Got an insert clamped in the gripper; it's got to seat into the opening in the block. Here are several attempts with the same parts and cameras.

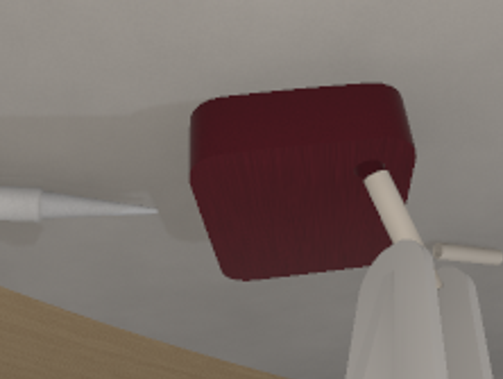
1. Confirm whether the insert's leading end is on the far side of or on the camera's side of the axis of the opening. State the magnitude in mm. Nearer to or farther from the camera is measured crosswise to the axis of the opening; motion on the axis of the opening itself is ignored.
1.3 mm to the far side
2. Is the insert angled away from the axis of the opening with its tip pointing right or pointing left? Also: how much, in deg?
14° left
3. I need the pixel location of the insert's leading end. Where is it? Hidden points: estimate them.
(375, 176)

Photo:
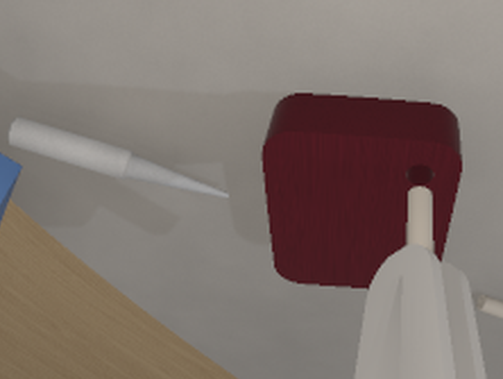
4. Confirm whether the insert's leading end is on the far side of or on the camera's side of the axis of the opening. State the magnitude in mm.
0.0 mm
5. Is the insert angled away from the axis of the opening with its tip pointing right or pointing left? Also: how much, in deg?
0°
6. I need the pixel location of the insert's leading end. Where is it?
(419, 195)

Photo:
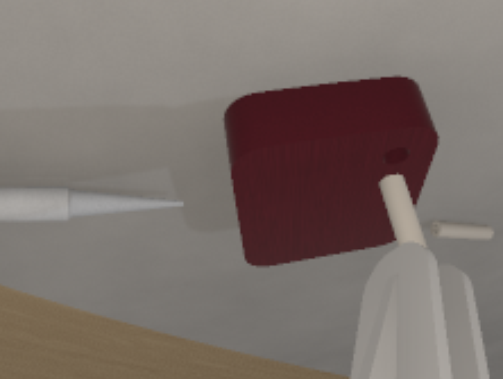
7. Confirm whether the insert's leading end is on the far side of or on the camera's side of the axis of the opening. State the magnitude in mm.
2.5 mm to the camera's side
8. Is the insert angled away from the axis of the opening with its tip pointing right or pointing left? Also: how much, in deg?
0°
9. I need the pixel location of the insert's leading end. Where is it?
(391, 181)

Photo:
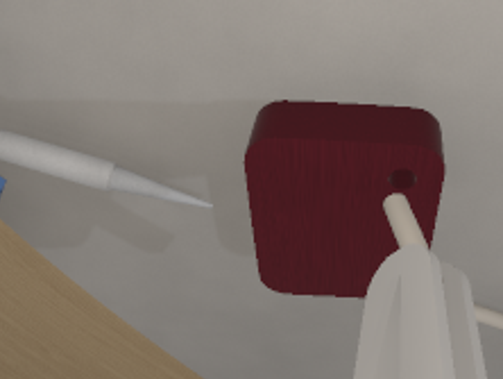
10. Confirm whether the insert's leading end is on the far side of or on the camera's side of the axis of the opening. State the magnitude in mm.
2.0 mm to the far side
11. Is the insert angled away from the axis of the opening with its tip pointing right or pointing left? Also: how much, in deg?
15° left
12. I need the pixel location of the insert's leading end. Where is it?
(395, 203)

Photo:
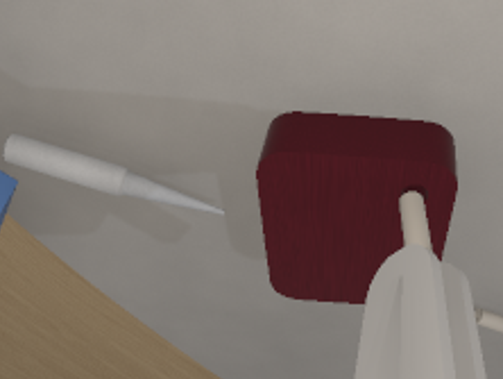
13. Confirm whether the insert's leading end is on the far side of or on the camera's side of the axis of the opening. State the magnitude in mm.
1.0 mm to the camera's side
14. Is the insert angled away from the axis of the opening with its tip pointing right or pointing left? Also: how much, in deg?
6° left
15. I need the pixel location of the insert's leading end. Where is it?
(411, 201)

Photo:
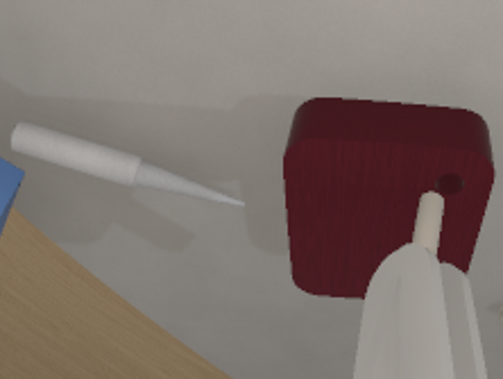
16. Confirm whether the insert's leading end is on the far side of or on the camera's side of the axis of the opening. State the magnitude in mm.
5.3 mm to the far side
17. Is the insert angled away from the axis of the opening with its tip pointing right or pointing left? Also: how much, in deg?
7° right
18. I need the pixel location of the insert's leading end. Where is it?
(432, 201)

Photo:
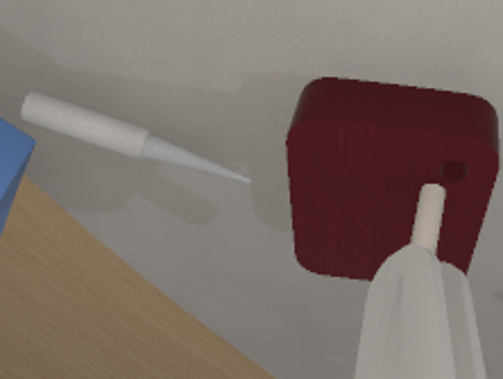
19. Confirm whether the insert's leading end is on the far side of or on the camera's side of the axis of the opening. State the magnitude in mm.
5.9 mm to the far side
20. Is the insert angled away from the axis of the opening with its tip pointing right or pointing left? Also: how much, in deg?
5° right
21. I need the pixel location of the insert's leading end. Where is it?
(433, 191)

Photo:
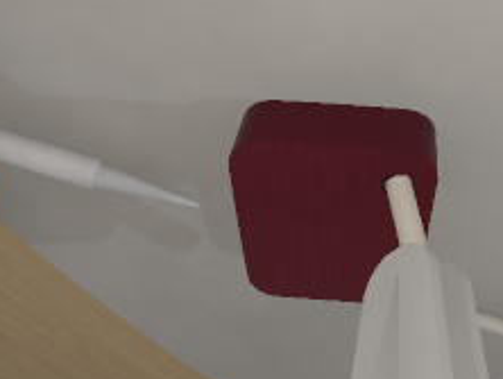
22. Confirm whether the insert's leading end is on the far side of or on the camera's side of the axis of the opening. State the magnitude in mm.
2.1 mm to the camera's side
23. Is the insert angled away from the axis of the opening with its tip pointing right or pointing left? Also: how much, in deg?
13° left
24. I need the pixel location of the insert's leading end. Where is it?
(398, 182)
